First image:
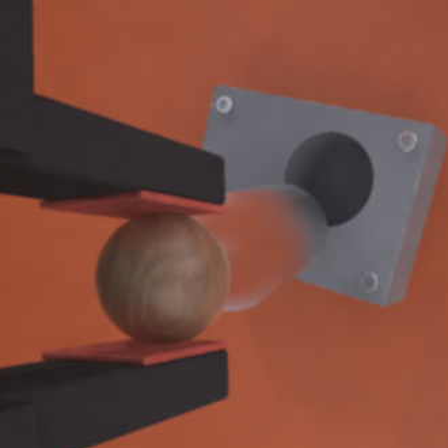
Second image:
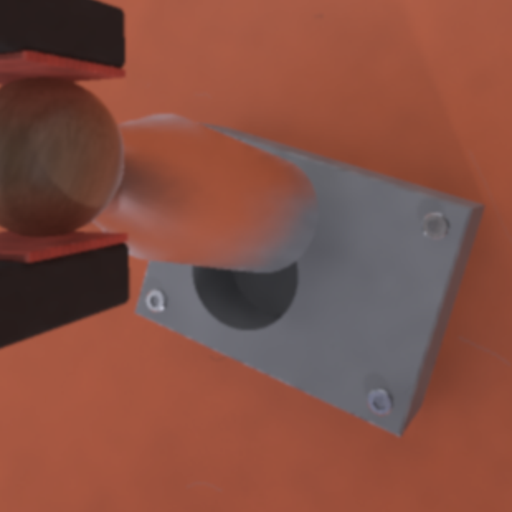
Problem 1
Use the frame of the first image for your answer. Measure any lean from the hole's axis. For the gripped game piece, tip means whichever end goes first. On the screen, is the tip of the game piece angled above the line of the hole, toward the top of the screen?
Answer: Yes
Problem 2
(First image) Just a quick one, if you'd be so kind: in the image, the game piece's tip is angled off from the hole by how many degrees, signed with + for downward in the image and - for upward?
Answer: -7°
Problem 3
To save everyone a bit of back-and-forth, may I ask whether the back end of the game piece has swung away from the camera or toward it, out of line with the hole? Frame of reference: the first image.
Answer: Toward
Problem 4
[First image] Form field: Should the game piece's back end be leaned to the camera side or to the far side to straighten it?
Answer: The back end should be leaned 7° to the far side.
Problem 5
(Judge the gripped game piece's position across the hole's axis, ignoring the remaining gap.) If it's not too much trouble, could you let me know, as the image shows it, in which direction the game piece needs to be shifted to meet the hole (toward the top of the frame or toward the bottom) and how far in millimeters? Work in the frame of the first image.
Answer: Toward the top of the frame, 15 mm
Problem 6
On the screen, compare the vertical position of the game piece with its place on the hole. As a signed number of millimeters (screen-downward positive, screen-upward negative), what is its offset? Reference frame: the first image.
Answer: +15 mm
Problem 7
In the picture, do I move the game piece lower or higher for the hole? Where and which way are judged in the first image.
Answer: Move it higher in the picture.
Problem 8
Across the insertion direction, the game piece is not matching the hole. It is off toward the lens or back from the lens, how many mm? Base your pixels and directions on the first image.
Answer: Back from the lens, 6 mm.
